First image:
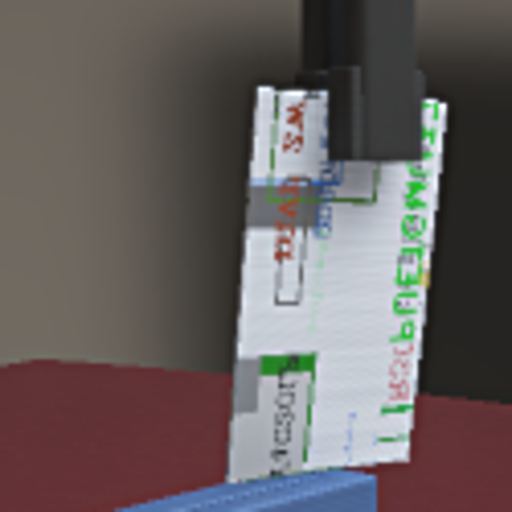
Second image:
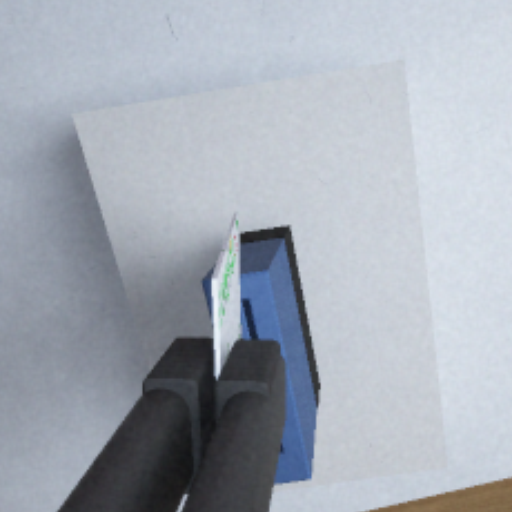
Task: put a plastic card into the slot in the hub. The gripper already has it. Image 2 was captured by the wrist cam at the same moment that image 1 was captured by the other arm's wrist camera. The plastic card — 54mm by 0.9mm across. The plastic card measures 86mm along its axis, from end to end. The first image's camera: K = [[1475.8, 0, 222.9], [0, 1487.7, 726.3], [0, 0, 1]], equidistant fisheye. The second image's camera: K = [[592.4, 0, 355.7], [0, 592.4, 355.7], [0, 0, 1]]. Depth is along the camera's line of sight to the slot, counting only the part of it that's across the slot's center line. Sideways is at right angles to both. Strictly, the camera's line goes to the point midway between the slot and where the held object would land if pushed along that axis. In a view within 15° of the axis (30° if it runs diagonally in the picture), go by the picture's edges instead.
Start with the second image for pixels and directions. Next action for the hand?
Tilt the plastic card's back end 6° to the left and 4° away from the viewer, pivoting on its tip. Roll it 11° anticlockwise, as seen from its back end. Shift the plastic card 16.2 mm to the right and 22.5 mm away from the viewer. Then guide it straight in.

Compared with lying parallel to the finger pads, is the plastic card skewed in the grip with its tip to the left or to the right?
Left
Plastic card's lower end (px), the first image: (320, 470)
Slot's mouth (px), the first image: (245, 494)
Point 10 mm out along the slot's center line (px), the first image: (245, 449)
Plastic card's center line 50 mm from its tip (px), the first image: (341, 256)
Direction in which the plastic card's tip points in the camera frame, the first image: [-0.07, 0.89, 0.44]
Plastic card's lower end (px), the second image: (238, 301)
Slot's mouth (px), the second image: (263, 381)
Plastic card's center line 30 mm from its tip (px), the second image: (234, 331)
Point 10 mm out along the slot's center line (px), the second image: (259, 394)
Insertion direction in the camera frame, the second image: [-0.03, -0.37, 0.93]
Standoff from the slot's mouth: 0.7 mm
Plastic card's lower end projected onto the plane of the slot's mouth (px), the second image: (239, 300)
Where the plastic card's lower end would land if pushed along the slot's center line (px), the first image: (320, 473)
